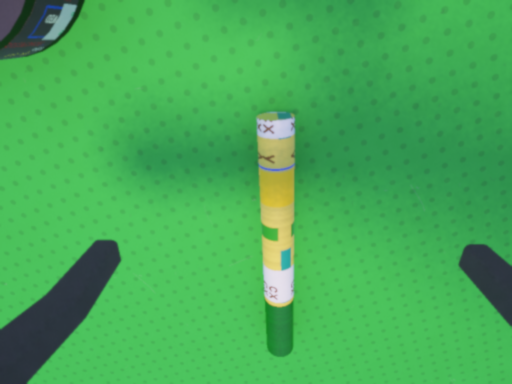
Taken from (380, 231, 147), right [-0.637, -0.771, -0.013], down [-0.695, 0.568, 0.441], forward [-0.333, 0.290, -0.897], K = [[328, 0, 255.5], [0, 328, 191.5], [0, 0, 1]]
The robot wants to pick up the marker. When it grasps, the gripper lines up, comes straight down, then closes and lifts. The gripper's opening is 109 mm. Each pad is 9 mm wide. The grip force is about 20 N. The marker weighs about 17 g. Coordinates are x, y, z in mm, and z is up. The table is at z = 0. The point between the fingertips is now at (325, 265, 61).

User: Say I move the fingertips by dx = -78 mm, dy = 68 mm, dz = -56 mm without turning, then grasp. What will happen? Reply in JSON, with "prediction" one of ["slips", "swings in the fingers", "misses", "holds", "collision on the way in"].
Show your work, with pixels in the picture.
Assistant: Open fingertips: (181, 335) and (360, 337)
Their height above the table: 5 mm
Way in: clear.
The fingers overlap it by 11 mm from their tips.
Width at the pads: 15 mm
Once gripped, the pads press on it head-on.
Weight: about 17 g
Center of mass: (278, 252), 66 mm horizontally from the middle of where it's gripped
The pads can hold that.
Answer: {"prediction": "holds"}
